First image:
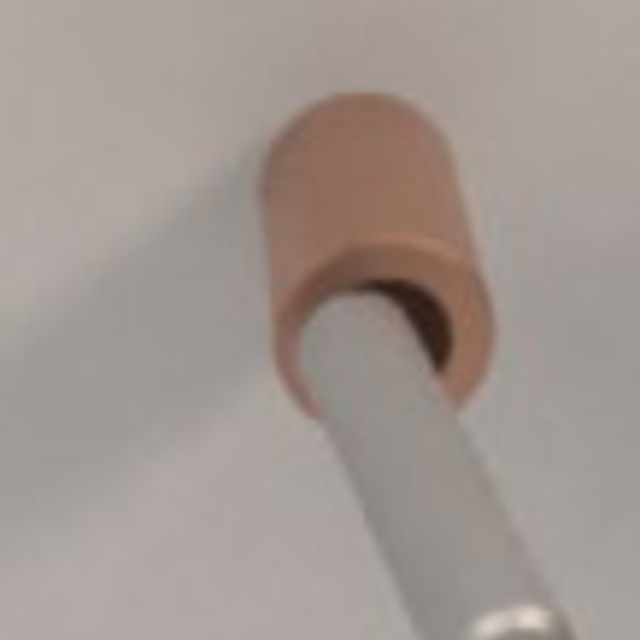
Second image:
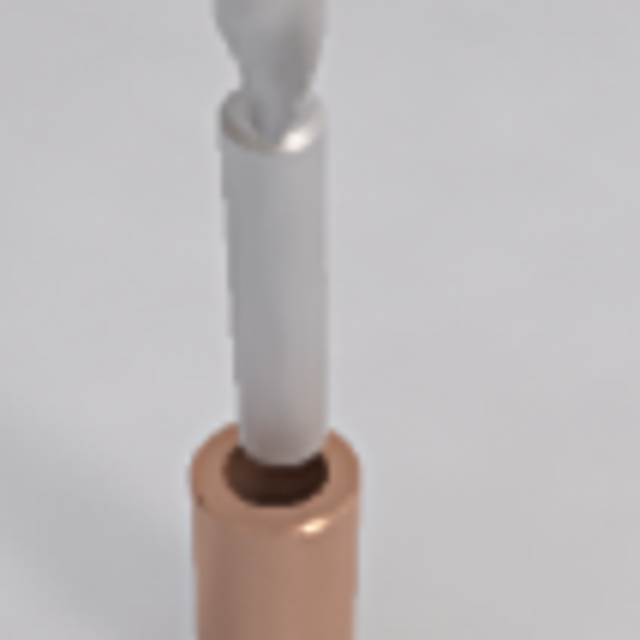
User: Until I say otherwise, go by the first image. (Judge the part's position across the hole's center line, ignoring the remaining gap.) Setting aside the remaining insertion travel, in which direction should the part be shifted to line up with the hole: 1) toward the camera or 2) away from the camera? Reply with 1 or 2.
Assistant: 2

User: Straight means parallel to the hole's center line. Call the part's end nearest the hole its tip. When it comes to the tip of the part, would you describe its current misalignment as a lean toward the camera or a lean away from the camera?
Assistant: Toward

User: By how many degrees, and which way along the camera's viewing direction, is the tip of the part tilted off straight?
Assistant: 5° toward the camera

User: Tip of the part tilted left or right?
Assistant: Left

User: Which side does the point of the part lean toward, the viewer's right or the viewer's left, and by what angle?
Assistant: The viewer's left, 9°

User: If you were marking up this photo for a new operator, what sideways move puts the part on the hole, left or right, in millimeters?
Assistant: Right, 2.9 mm

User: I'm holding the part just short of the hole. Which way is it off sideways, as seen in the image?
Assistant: Left.

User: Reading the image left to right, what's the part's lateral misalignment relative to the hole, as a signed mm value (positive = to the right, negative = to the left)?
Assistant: -2.9 mm
